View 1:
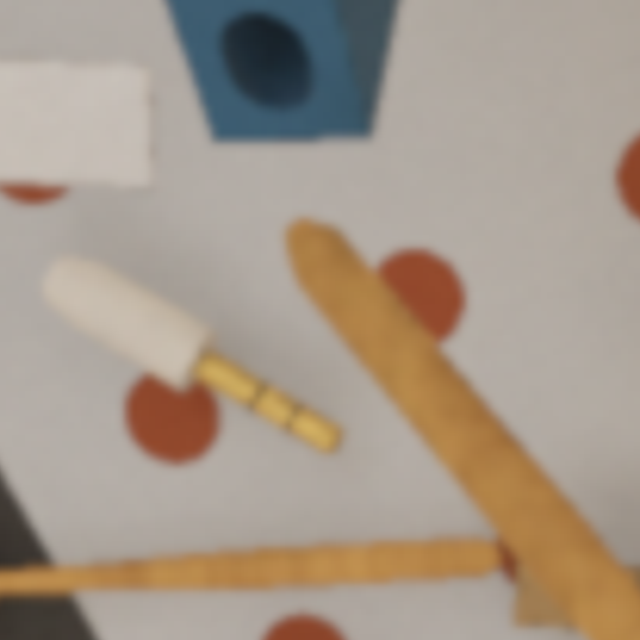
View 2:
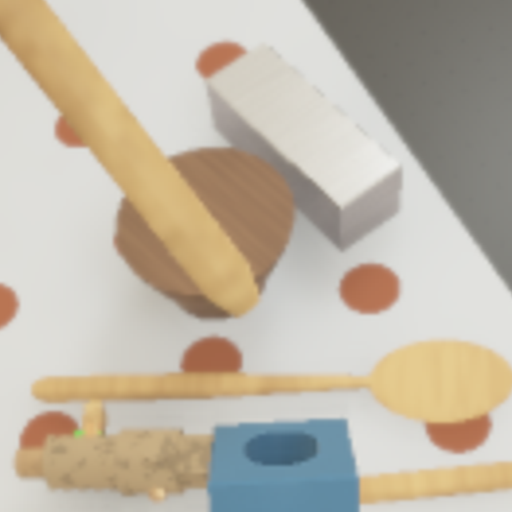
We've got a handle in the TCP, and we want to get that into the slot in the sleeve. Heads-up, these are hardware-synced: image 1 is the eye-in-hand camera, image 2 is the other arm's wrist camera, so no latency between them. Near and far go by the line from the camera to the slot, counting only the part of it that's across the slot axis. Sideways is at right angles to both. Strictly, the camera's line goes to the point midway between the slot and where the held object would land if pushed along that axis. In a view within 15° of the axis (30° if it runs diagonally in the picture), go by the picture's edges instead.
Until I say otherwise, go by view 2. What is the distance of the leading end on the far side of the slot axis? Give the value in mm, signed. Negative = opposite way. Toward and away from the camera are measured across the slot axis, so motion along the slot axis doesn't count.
10

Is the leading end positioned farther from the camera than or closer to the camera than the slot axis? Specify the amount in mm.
Farther, 10 mm

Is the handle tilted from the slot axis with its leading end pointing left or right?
Right

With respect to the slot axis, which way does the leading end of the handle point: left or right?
Right
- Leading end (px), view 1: (303, 239)
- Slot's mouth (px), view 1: (268, 62)
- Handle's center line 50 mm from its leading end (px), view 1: (556, 545)
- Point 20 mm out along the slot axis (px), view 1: (234, 191)
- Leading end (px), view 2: (248, 306)
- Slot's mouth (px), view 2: (281, 447)
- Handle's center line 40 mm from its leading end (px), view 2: (19, 15)
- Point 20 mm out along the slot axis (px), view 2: (272, 278)
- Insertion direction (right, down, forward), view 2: [0.07, 0.89, 0.45]
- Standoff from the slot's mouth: 14 mm
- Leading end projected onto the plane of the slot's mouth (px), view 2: (255, 419)
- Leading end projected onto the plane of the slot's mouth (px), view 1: (323, 149)

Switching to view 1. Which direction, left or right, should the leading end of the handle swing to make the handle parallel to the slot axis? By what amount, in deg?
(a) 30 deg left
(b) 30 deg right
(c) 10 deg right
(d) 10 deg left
b

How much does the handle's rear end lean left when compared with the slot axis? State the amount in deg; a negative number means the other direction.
-30
